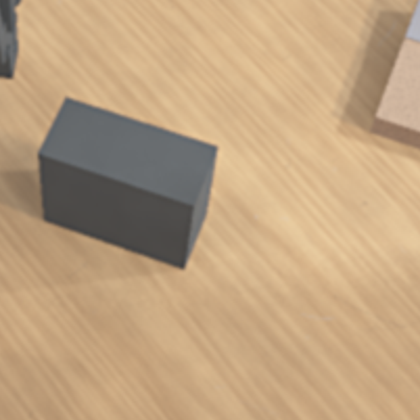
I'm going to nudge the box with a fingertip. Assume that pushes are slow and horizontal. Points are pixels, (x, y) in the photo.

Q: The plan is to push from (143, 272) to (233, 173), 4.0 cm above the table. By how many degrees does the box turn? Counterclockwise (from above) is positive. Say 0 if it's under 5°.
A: 42
